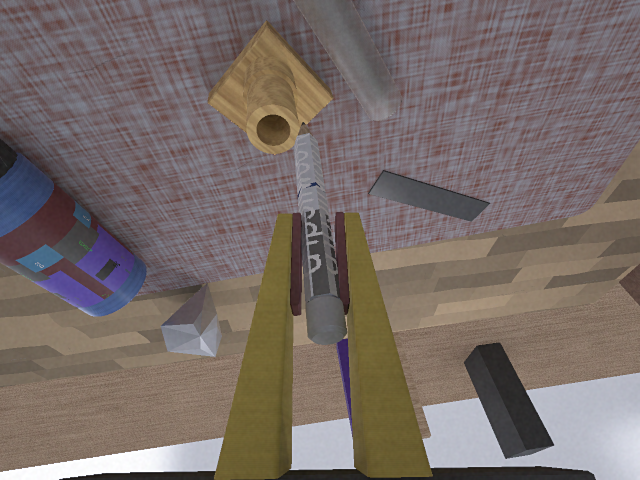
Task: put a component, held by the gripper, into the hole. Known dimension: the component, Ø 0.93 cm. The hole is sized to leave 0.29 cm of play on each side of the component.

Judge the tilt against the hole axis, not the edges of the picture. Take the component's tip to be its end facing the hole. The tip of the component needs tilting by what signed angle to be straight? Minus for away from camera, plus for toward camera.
-2°
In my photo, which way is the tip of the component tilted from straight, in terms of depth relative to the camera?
Toward the camera
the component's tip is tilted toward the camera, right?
yes
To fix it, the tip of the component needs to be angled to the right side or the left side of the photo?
It needs to be angled to the left side.
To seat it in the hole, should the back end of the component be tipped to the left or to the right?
right
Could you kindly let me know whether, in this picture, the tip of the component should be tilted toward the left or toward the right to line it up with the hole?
The tip should be tilted toward the left.
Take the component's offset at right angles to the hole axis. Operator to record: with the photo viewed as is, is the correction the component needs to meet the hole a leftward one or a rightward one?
Leftward
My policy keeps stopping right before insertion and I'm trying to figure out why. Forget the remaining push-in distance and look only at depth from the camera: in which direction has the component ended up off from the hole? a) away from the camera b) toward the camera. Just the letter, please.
b
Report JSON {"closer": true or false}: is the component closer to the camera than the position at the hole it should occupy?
{"closer": true}
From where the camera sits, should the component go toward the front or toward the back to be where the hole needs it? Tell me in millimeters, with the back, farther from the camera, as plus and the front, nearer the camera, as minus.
+7.3 mm
